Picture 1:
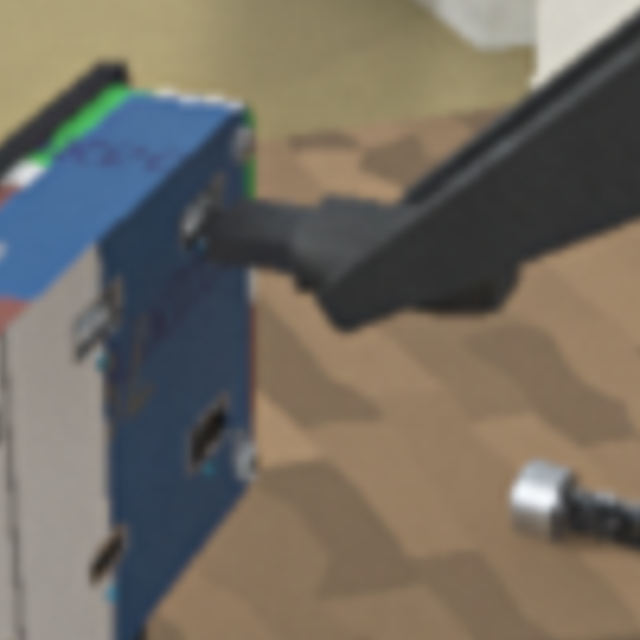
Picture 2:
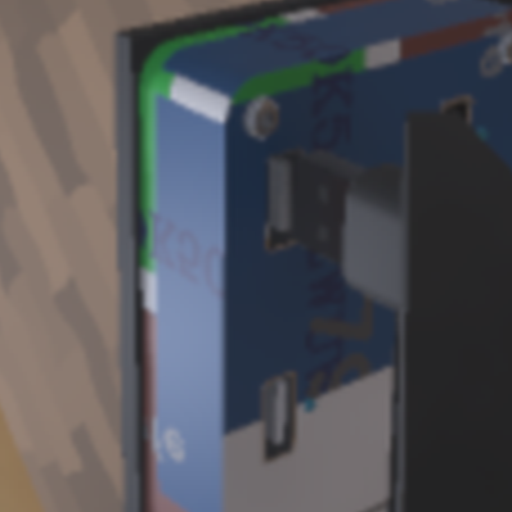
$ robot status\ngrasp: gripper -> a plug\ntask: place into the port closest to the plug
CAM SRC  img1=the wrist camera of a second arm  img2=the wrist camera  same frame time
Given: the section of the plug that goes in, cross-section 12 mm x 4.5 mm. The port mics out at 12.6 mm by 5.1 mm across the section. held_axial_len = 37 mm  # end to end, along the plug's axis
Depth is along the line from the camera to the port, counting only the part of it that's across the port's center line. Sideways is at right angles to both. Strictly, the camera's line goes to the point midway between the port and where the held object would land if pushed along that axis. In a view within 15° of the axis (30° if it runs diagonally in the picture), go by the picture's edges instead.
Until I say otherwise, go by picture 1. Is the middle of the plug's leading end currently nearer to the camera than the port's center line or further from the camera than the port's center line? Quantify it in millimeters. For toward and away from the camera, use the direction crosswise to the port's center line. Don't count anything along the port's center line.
Further, 1.6 mm

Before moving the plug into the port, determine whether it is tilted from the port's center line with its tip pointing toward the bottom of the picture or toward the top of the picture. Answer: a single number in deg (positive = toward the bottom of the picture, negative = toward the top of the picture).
0.0

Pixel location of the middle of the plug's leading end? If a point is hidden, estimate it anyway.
[221, 228]

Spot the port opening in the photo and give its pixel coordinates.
[204, 213]

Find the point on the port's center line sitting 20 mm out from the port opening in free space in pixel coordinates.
[355, 236]

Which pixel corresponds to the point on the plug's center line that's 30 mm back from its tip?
[450, 264]

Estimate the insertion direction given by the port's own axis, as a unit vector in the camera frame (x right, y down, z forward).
[-0.93, -0.22, 0.30]

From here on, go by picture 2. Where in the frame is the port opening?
[284, 200]

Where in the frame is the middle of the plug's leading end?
[307, 195]

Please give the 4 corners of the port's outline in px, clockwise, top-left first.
[269, 159], [300, 150], [298, 239], [268, 249]

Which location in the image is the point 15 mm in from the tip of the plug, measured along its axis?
[387, 233]

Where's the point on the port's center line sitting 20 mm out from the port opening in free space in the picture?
[391, 251]

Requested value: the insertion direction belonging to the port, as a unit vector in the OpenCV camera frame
[-0.61, -0.15, 0.78]

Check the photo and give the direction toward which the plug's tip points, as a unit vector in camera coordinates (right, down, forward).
[-0.61, -0.15, 0.78]

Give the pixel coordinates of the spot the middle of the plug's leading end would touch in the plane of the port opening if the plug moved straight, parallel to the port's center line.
[296, 190]

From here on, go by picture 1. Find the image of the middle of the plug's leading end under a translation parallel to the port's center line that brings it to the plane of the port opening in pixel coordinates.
[206, 226]
